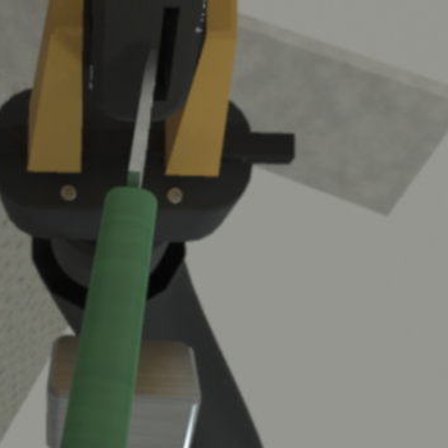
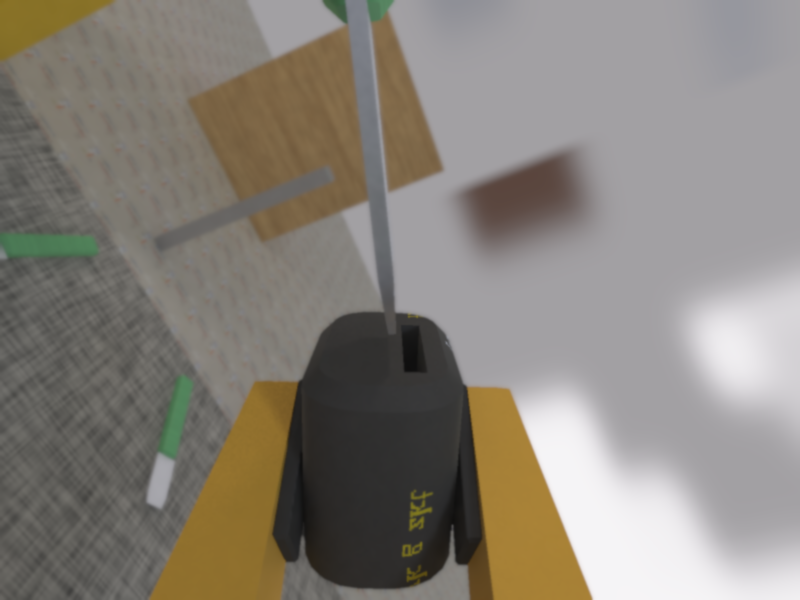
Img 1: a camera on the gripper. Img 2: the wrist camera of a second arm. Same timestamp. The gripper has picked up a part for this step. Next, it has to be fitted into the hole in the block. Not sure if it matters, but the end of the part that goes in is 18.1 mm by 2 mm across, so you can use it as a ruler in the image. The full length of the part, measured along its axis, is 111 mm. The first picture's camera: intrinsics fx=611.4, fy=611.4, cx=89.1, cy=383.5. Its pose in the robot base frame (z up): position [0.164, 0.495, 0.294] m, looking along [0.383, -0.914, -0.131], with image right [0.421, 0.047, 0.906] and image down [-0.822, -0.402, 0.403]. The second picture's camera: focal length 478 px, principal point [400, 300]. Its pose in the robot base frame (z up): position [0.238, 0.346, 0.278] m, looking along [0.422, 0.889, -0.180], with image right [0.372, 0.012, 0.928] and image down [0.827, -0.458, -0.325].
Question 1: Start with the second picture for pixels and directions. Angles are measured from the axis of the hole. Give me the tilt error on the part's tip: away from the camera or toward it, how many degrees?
Away from the camera, 5°
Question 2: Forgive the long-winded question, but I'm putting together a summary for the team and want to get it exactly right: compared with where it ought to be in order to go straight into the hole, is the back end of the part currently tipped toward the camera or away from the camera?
Toward
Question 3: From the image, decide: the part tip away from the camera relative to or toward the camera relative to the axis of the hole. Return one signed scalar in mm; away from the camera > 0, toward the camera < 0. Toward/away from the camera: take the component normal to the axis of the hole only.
-2.7
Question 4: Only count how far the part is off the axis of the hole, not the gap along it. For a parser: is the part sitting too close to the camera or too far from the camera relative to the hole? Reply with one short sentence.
It is too close to the camera.
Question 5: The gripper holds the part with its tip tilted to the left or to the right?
The tip is tilted to the right.
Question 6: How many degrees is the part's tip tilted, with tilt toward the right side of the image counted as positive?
7°
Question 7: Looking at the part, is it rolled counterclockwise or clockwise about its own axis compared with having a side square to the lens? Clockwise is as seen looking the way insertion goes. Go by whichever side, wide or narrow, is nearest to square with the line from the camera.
clockwise
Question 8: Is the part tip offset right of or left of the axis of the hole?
left
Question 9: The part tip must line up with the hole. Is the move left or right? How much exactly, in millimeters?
right, 3.2 mm
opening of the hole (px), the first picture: [165, 57]
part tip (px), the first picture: [150, 83]
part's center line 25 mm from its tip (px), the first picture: [137, 165]
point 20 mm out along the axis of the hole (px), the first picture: [172, 110]
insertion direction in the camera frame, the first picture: [0.01, -0.82, 0.58]
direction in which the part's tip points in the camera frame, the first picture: [0.14, -0.85, 0.50]
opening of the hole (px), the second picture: [412, 345]
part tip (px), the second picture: [392, 313]
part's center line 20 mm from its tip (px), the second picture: [376, 169]
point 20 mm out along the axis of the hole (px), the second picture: [419, 212]
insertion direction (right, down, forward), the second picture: [-0.04, 0.96, 0.27]
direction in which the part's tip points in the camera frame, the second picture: [0.09, 0.93, 0.36]
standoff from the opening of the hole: 5.8 mm
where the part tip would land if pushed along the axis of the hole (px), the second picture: [390, 351]
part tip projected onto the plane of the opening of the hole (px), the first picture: [148, 69]
